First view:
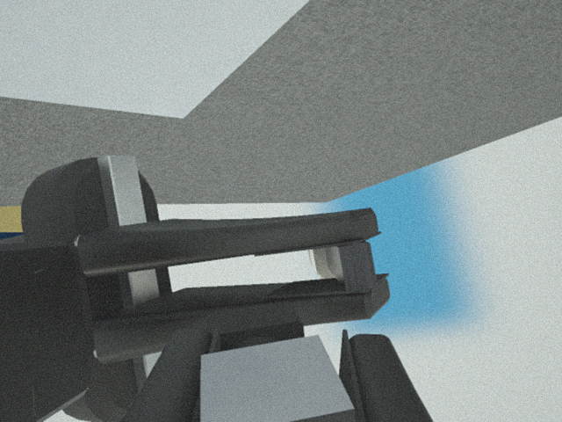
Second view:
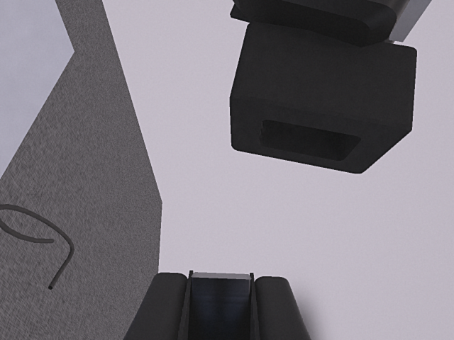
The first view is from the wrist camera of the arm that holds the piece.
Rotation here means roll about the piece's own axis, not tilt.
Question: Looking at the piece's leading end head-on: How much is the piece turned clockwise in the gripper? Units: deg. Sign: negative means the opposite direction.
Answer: 8

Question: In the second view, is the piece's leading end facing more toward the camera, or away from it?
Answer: toward
